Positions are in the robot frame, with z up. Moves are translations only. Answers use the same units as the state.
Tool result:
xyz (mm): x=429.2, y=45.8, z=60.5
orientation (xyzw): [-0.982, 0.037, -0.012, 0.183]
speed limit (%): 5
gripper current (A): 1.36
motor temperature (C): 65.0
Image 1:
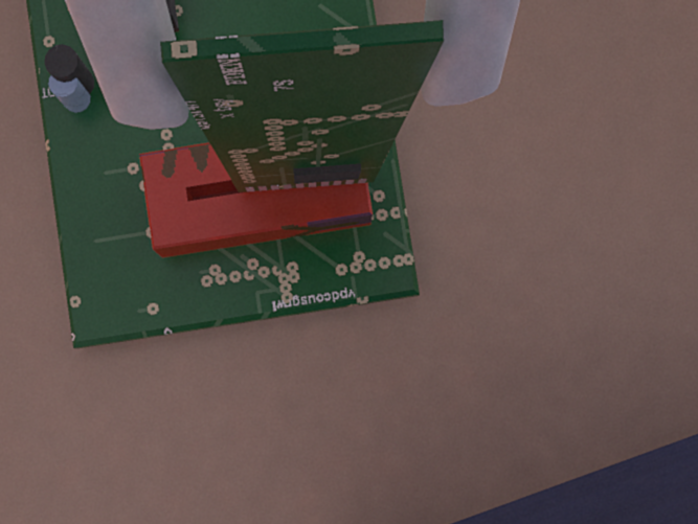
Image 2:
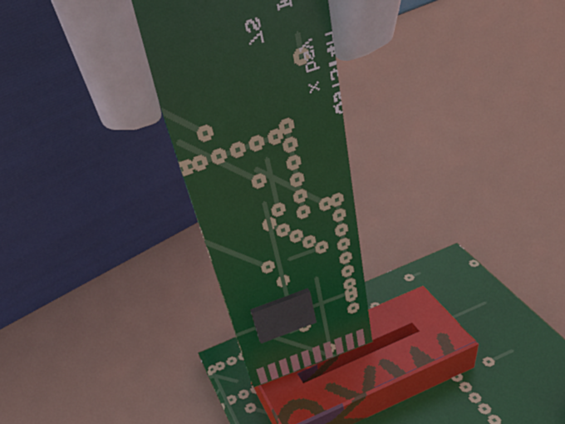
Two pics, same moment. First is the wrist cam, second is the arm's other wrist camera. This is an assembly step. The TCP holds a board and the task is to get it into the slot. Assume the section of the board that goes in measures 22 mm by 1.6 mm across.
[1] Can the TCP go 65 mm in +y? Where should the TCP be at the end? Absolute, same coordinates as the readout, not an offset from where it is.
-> x=429.2, y=110.8, z=60.5
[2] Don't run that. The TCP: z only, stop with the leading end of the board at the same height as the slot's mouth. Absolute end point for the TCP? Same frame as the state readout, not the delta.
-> x=429.2, y=45.8, z=59.7
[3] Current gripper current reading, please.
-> 1.36 A
